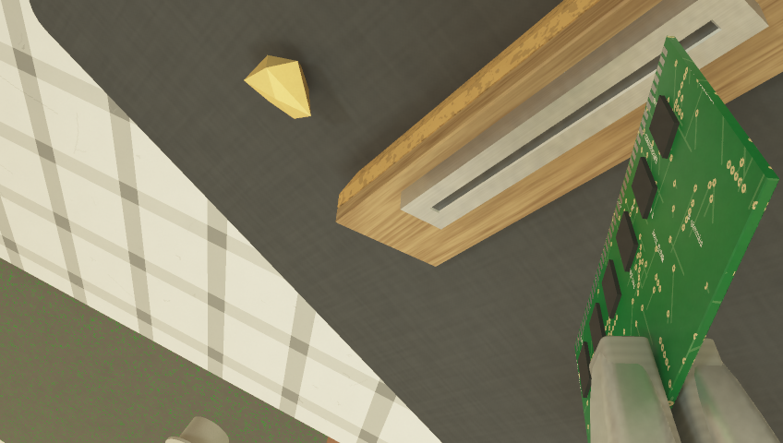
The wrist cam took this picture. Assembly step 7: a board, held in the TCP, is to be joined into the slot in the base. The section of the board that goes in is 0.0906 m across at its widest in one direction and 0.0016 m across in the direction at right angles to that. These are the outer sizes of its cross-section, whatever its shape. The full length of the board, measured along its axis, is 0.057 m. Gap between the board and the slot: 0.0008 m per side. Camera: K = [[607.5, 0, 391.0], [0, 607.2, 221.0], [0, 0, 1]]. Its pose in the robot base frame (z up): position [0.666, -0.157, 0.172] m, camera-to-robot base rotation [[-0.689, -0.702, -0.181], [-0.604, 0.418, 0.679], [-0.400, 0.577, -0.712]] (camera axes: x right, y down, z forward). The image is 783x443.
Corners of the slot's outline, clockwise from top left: (433, 207), (707, 24), (715, 32), (440, 211)

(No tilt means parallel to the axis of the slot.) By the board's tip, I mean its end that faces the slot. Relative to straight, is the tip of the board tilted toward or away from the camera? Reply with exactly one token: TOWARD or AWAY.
AWAY

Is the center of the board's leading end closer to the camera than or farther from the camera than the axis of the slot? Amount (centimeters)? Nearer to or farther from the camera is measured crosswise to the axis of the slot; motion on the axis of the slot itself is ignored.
Farther, 0.7 cm
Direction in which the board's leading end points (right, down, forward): [0.14, -0.57, 0.81]

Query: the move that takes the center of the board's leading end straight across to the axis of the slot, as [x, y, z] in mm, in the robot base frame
[12.0, 7.1, 5.9]

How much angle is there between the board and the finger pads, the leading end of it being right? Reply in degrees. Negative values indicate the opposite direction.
7

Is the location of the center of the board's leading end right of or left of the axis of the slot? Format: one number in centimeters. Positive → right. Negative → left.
1.3
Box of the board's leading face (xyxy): [576, 46, 671, 340]

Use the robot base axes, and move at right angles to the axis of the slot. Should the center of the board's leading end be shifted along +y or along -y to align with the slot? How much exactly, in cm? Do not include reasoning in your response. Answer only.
+y, 0.7 cm
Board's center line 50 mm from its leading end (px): (659, 373)

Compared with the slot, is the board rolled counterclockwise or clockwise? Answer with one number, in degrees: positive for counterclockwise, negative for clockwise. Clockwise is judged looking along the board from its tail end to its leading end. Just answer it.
37

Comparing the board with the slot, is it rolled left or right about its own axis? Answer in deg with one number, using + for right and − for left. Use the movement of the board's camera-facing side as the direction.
-37
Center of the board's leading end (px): (615, 217)
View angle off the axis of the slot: 49 deg
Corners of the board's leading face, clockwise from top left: (663, 46), (671, 46), (581, 340), (576, 339)

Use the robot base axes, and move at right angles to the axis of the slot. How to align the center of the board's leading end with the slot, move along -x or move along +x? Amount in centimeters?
+x, 1.2 cm
